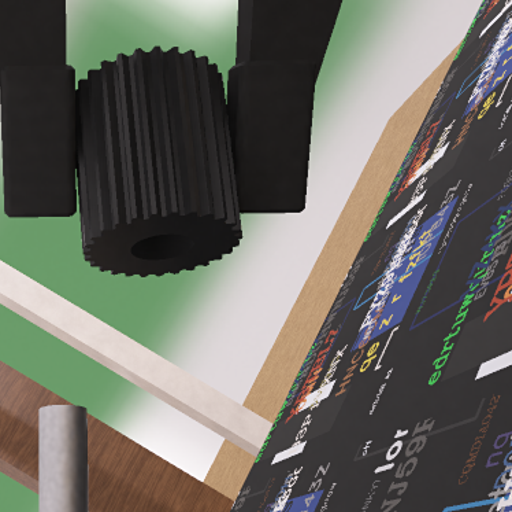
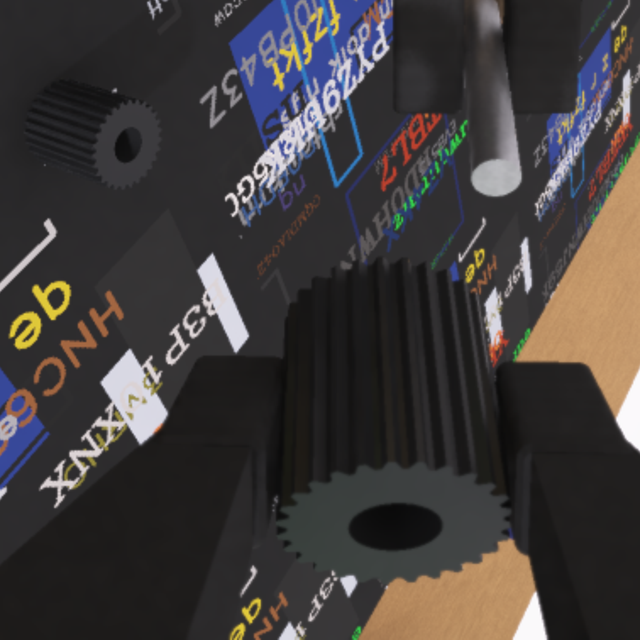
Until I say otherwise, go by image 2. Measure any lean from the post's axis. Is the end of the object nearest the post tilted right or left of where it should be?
left

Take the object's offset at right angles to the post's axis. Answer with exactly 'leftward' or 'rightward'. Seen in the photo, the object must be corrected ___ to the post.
rightward

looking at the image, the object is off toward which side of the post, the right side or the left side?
the left side
